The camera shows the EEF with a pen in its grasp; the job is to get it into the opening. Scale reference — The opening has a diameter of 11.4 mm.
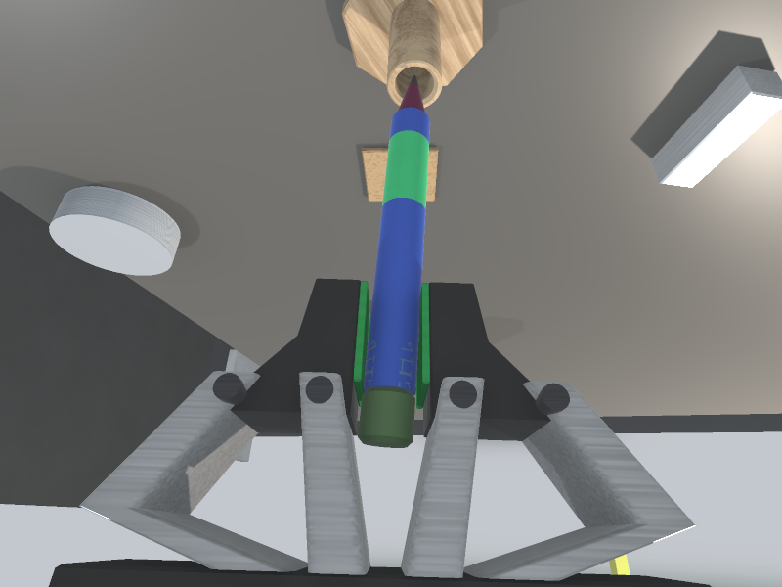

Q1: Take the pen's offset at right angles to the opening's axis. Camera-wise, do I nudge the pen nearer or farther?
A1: farther

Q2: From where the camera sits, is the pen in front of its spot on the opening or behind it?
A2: in front

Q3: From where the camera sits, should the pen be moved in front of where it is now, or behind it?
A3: behind

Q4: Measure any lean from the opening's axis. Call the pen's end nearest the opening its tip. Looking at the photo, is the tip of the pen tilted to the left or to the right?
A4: To the right.

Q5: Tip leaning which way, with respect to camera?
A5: Toward the camera.

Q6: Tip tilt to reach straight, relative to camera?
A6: 3° away from the camera.
